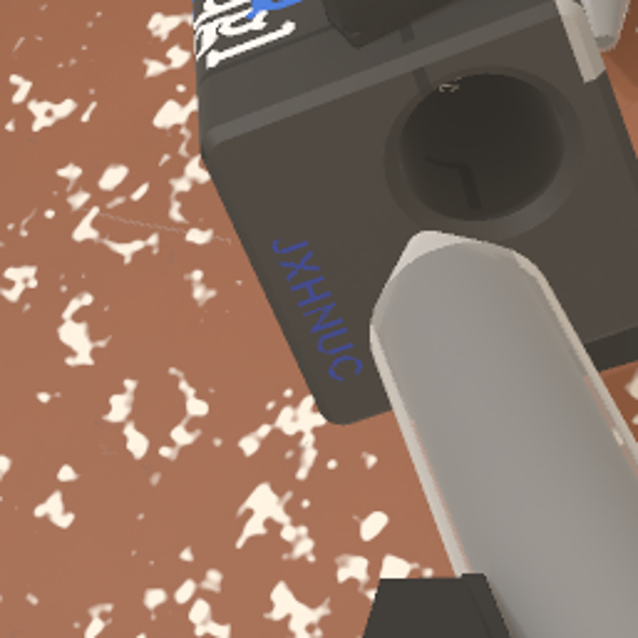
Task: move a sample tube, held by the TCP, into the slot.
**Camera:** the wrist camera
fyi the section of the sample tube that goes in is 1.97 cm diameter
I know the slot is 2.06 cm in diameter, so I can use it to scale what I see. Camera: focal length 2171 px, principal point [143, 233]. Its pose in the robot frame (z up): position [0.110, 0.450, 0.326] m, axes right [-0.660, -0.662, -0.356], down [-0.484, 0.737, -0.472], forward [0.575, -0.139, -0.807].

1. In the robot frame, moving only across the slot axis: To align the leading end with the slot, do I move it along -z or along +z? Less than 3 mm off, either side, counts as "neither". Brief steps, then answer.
Move right ≈ 9.1 mm, along [-0.59, -0.80, -0.11]
Move farther from the camera ≈ 4.9 mm, along [-0.32, 0.35, -0.88]
z: 9.1 × -0.11 + 4.9 × -0.88 = -5.3 mm
Answer: -z
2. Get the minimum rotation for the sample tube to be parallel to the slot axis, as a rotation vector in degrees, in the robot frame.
[-3, 0, -5]
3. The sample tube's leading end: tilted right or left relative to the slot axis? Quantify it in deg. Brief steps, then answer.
Leading end at [427, 250]
50 mm back along its center line: [541, 495]
If it were straight, that would be at [490, 525]
The difference has a component of 56.7 px right
At about 11.02 px/mm, that's 56.7 / 11.02 = 5.1 mm
Its rear end leans asin(5.1 / 50) = 6° that way, so its leading end points left
Answer: left, 6°
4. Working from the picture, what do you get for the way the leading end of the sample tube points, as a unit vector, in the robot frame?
[0.79, -0.39, -0.48]
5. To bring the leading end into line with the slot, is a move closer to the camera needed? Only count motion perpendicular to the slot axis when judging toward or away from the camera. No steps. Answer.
no
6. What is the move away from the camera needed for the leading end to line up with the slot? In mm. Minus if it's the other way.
4.9
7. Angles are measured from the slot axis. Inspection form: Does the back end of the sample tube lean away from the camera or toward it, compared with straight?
The back end leans 2° toward the camera.
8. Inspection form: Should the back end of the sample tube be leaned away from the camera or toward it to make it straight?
The back end should be leaned 2° away from the camera.
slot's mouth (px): [483, 156]
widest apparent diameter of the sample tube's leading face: 44 px
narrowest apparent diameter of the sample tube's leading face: 38 px
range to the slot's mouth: 27.0 cm
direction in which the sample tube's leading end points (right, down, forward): [-0.09, -0.44, 0.89]
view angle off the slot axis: 29°
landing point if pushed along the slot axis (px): [402, 141]
